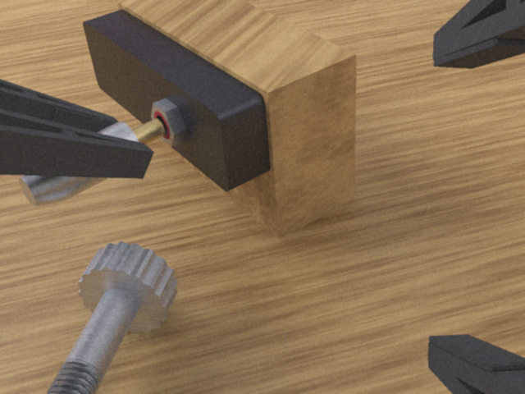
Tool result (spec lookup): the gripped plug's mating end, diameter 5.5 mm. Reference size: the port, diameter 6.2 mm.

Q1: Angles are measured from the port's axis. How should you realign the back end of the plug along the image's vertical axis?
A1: Tilt it up
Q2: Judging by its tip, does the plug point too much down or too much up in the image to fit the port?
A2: up
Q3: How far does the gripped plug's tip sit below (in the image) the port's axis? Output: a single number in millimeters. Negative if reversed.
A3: 0.2
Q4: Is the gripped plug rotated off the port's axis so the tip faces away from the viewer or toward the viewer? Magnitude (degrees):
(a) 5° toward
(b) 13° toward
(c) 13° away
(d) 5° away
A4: d
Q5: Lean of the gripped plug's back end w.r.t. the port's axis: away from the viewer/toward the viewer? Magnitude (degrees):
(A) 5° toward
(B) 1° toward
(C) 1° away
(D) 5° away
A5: A
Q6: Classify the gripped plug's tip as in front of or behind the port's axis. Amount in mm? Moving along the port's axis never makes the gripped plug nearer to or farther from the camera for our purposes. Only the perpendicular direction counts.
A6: in front, 0.2 mm
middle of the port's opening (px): (162, 125)
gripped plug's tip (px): (161, 126)
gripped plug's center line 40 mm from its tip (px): (34, 189)
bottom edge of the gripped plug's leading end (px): (164, 132)
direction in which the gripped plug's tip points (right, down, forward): [0.74, -0.45, 0.49]
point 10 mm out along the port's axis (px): (131, 138)
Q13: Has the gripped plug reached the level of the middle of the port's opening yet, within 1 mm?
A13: yes
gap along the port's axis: 0.3 mm
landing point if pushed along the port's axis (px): (162, 125)
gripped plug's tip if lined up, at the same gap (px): (161, 125)
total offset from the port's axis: 0.3 mm
